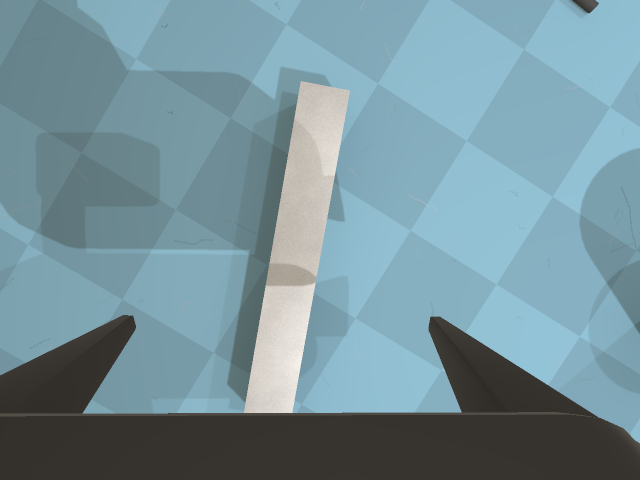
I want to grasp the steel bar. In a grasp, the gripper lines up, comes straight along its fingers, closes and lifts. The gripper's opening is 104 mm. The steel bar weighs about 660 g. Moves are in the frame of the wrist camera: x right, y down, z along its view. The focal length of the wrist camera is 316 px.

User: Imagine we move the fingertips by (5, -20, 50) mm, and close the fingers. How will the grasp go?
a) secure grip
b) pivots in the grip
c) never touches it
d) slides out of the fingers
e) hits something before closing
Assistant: a

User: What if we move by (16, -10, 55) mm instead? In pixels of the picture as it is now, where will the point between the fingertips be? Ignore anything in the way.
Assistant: (325, 275)

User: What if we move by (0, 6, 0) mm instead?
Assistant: (283, 339)
